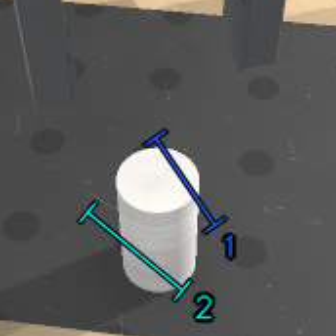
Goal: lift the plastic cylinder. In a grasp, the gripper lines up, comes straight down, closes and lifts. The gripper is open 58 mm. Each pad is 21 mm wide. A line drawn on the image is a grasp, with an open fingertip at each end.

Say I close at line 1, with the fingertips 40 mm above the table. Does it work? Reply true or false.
false
